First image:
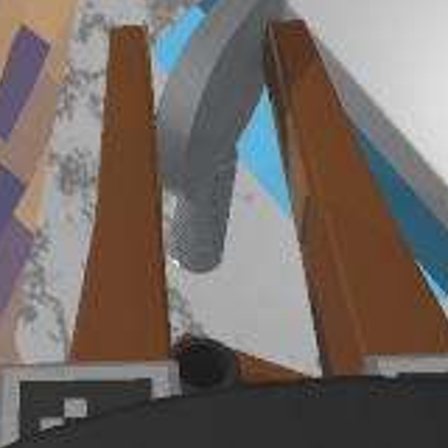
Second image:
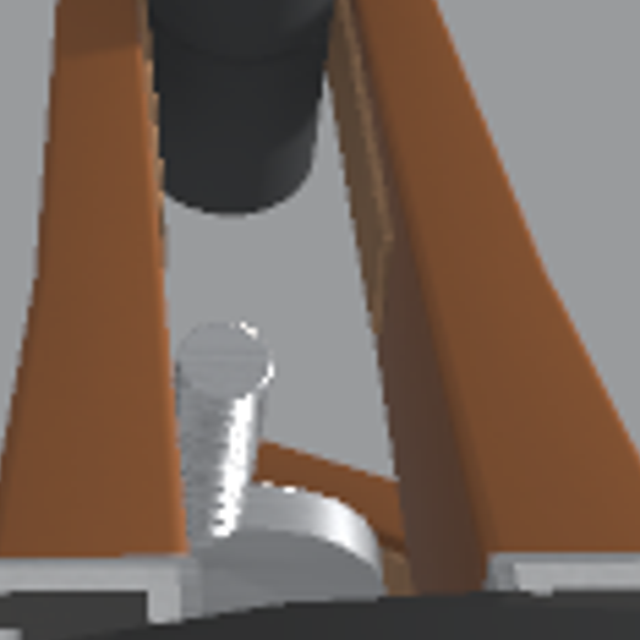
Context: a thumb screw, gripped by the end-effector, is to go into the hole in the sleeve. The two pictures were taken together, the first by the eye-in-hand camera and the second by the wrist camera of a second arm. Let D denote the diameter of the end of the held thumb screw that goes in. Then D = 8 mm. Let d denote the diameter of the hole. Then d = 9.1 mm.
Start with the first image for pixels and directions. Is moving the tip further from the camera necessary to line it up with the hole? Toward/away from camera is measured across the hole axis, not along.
Yes
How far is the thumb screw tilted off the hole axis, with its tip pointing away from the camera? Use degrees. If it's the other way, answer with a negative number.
-2
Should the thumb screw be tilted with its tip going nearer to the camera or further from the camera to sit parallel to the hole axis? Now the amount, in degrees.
Further, 2 degrees
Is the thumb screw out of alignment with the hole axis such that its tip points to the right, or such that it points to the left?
Left
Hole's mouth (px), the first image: (202, 366)
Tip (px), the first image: (196, 256)
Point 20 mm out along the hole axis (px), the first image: (206, 287)
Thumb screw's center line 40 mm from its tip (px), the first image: (225, 44)
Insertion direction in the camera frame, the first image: [0.05, 0.77, 0.64]
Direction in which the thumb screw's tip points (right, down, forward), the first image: [-0.02, 0.79, 0.62]
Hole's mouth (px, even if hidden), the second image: (225, 149)
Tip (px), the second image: (225, 358)
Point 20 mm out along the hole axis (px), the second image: (210, 312)
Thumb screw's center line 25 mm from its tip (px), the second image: (195, 531)
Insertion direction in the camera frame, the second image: [-0.03, -0.69, -0.73]
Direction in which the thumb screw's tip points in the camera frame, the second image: [0.02, -0.72, -0.69]
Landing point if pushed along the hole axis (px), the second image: (247, 136)
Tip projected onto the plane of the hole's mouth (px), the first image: (191, 370)
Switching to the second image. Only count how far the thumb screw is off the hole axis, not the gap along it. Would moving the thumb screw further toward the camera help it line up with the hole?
Yes
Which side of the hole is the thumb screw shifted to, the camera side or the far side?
The far side, 1.5 mm.
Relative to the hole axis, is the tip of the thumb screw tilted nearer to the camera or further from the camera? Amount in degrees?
Further, 3 degrees
